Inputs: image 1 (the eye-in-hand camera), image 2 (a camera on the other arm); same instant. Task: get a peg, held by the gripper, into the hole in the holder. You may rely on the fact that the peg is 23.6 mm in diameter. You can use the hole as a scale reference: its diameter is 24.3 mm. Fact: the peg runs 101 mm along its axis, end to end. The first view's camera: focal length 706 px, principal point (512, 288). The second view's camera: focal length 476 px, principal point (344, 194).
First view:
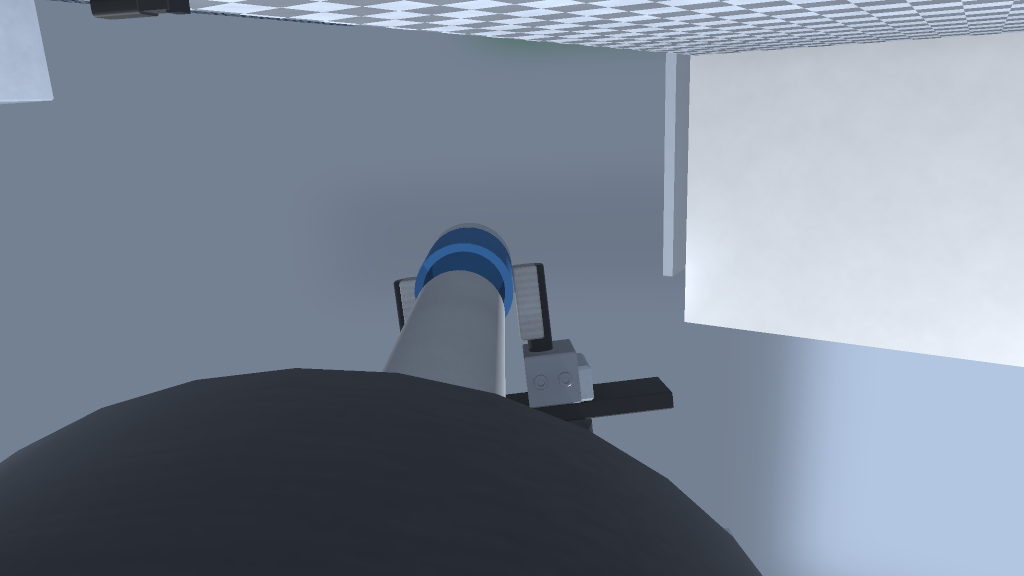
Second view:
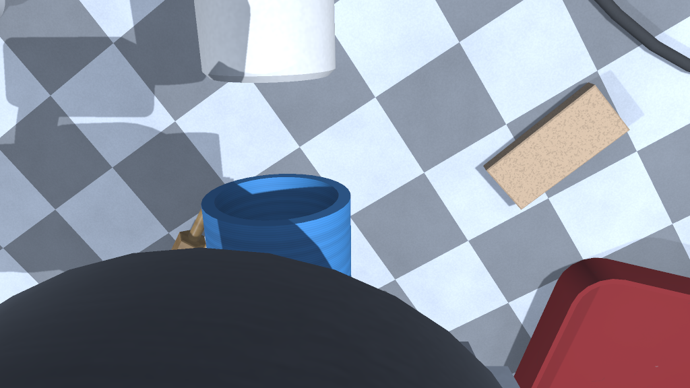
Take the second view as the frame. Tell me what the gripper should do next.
It's lined up and straight, so push it straight in.
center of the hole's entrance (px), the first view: (464, 291)
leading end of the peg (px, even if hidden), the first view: (459, 313)
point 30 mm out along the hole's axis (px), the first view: (457, 320)
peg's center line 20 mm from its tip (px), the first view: (454, 336)
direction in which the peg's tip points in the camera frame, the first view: [-0.01, -0.23, 0.97]
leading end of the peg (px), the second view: (270, 75)
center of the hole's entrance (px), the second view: (277, 196)
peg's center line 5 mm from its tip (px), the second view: (268, 46)
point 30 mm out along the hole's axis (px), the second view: (267, 36)
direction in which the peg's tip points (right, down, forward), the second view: [0.01, 0.94, 0.34]
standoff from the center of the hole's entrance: 23 mm
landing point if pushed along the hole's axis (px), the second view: (278, 196)
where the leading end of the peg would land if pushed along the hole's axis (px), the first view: (464, 291)
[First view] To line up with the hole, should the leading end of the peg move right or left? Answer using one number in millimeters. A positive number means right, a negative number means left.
0
